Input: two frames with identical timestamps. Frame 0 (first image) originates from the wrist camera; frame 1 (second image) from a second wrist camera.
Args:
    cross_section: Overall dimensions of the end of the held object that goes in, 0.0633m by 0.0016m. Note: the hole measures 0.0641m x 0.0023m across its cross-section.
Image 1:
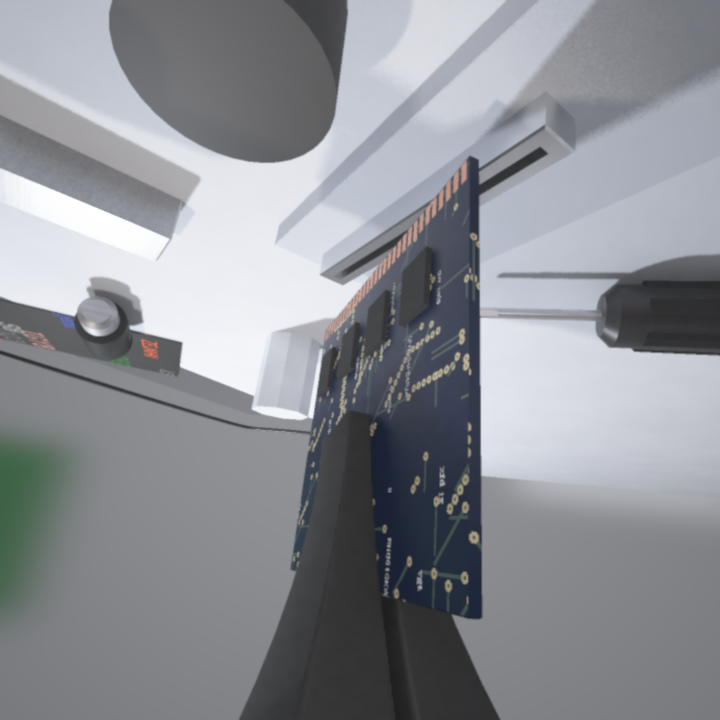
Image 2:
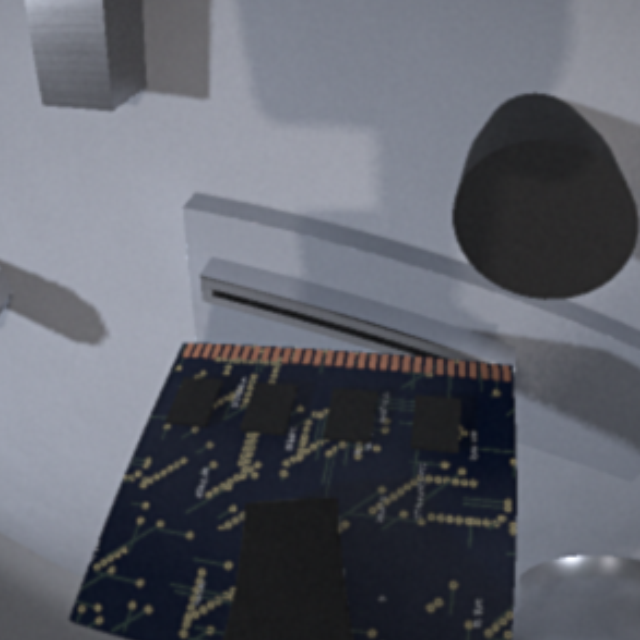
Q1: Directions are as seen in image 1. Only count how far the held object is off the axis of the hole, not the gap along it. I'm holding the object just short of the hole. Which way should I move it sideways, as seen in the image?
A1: Right.
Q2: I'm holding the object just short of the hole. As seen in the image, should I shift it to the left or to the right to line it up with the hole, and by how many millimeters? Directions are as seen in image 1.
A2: To the right, 6 mm
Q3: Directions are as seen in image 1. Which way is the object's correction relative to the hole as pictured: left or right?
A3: Right
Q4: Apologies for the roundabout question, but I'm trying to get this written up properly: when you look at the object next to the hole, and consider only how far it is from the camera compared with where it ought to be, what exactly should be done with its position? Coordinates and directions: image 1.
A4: Move it farther from the camera
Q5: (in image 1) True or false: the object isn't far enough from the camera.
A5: True
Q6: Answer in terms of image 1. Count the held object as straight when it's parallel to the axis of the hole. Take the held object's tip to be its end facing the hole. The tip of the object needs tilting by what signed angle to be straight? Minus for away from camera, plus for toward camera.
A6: +6°
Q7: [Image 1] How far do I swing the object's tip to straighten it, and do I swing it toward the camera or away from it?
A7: 6°, toward the camera
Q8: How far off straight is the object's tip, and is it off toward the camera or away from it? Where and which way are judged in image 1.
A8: 6°, away from the camera
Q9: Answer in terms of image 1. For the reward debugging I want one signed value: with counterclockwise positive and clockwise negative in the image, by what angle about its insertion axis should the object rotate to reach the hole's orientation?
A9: -13°
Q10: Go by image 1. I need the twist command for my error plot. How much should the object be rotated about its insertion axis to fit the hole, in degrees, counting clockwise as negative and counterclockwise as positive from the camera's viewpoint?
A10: -13°
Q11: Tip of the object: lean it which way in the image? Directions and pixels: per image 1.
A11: Right
